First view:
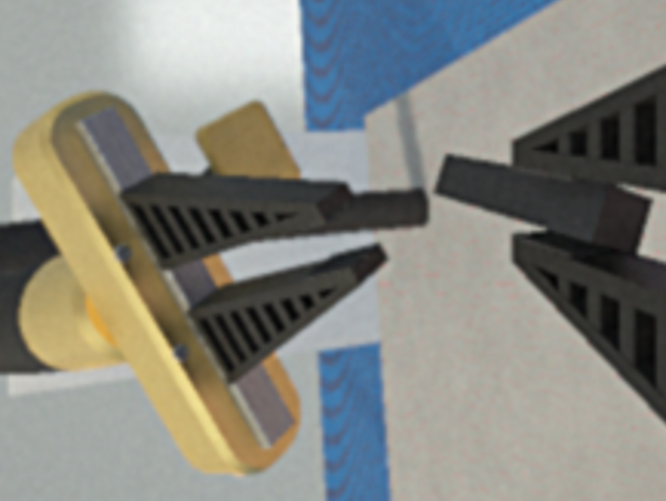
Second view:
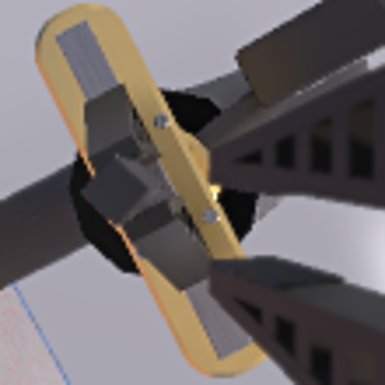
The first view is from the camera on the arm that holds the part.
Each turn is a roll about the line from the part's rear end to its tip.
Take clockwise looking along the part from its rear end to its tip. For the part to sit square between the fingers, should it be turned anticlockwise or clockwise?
anticlockwise
